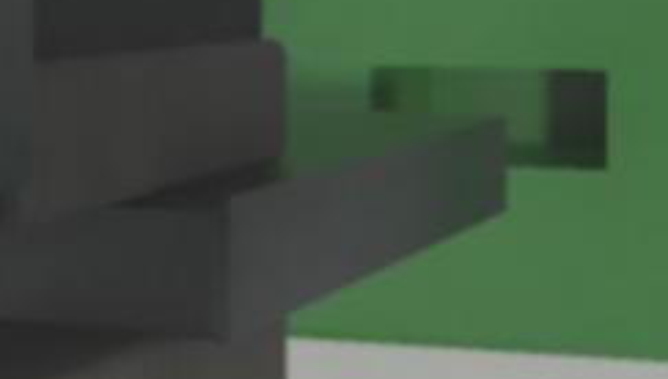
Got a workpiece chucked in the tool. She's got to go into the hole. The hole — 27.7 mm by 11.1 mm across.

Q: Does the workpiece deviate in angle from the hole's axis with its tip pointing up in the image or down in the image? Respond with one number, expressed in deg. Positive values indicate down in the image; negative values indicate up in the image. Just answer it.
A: 0.0
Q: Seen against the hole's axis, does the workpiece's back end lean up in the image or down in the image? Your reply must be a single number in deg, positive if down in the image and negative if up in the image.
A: 0.0
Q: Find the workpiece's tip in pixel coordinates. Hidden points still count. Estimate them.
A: [379, 157]
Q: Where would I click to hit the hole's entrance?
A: [486, 117]
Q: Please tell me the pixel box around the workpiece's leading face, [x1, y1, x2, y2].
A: [261, 116, 501, 200]
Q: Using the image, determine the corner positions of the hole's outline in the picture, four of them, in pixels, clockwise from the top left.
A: [369, 65], [607, 69], [607, 170], [369, 162]
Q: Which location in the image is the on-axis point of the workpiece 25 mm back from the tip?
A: [269, 190]
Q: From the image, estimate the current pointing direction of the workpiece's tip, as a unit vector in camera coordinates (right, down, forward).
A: [0.28, 0.00, 0.96]
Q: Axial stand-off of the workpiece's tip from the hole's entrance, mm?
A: 34.4 mm
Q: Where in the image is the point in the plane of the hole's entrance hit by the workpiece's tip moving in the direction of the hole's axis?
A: [487, 124]
